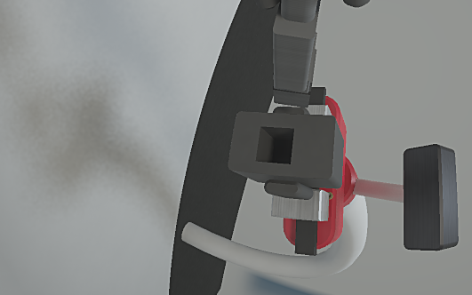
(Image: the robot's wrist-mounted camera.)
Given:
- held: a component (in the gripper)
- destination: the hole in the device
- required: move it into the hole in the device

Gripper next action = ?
Swing the component's tail end 16° to the left and 2° toward the bottom of the picture, pivoting on its tip. Shift the component 0.0076 m to the left and 0.0237 m toward the bottom of the picture. Then guide it straight in.

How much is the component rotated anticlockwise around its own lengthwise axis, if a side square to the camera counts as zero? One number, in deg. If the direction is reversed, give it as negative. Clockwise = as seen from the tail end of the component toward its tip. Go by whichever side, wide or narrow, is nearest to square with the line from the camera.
-4

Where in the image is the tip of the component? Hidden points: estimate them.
[293, 90]

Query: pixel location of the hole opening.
[274, 144]

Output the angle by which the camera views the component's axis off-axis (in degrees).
26°

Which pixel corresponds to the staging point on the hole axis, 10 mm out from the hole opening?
[267, 138]

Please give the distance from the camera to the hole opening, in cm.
14.0 cm

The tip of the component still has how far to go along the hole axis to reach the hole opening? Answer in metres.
0.0064 m

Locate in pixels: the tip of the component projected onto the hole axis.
[270, 140]

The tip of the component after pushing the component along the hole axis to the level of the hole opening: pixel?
[296, 96]
